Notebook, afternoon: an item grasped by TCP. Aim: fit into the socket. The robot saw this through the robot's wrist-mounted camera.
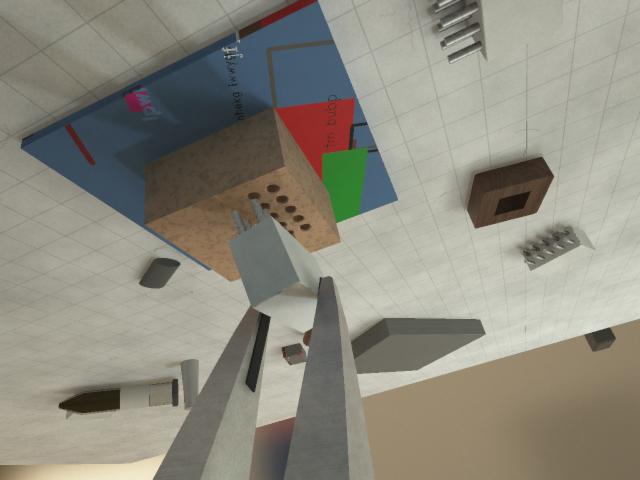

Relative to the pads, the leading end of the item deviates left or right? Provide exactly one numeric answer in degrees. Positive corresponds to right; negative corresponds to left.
-17

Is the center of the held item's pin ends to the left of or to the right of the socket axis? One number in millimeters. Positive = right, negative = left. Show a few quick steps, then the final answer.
Leading end at (265, 225), socket at (281, 213)
Gap along the axis ≈ 9.1 mm
Pushed straight in, it lands at (262, 206)
Its miss has a component of 17.5 px left
Scale that way ≈ 2.52 px/mm
Offset = 17.5 / 2.52 = 6.9 mm
Final answer: -6.9

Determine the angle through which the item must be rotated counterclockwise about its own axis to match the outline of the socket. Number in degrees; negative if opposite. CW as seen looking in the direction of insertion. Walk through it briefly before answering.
Across its leading end, its midline runs from (253, 233) to (277, 218)
Matched to the socket, that would run from (253, 232) to (277, 218)
So it's rolled about 1° counterclockwise
Final answer: -1

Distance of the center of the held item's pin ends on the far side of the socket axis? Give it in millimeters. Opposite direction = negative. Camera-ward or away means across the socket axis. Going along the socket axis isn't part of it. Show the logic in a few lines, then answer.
Leading end at (265, 225), socket at (281, 213)
Gap along the axis ≈ 9.1 mm
Pushed straight in, it lands at (262, 206)
Its miss has a component of 9.5 px to the near side
Scale that way ≈ 1.46 px/mm
Offset = 9.5 / 1.46 = 6.5 mm
Final answer: -6.5

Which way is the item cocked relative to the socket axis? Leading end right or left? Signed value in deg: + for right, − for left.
-12

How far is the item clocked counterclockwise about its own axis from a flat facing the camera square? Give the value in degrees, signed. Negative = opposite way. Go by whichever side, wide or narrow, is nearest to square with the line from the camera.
15

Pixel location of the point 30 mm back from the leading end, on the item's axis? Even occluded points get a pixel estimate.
(293, 291)

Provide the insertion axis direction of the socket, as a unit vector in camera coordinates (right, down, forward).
[-0.19, -0.84, 0.51]

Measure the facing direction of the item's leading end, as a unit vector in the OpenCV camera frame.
[-0.39, -0.78, 0.49]

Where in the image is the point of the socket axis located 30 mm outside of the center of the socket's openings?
(292, 278)

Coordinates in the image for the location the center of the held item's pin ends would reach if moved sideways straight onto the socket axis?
(284, 231)
